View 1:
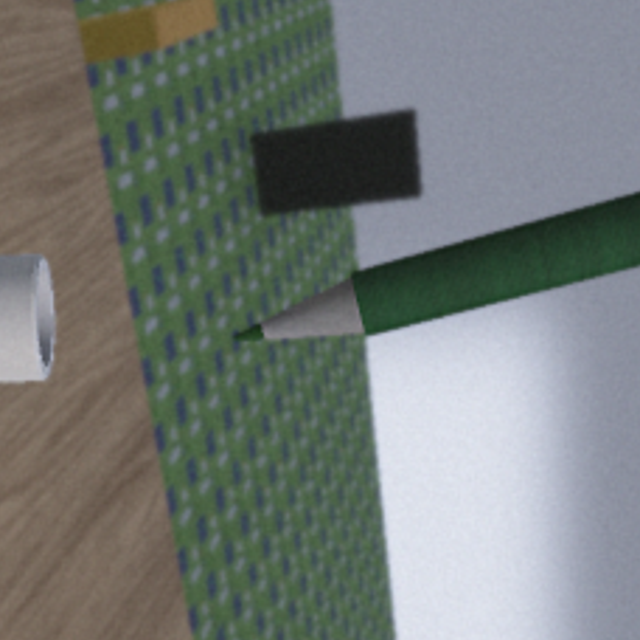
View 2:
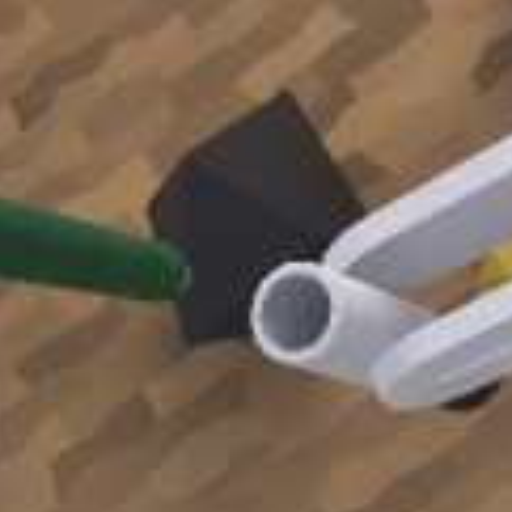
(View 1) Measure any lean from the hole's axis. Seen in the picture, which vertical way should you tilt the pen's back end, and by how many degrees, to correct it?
Down, 14°

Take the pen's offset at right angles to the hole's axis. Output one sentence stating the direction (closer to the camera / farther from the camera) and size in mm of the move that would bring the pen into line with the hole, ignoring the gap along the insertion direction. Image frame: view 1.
Move it 2.8 mm closer to the camera.

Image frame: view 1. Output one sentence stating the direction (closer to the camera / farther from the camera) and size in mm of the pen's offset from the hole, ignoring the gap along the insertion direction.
The pen is 2.8 mm farther from the camera.

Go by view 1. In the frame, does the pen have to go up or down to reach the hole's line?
It has to go up in the frame.

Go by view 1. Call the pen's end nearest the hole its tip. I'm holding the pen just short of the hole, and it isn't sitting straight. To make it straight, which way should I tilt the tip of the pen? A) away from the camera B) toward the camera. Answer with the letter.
B

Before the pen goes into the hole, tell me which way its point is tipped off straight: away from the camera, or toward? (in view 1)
Away

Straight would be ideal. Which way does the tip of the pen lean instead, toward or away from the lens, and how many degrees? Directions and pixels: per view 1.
Away from the lens, 8°
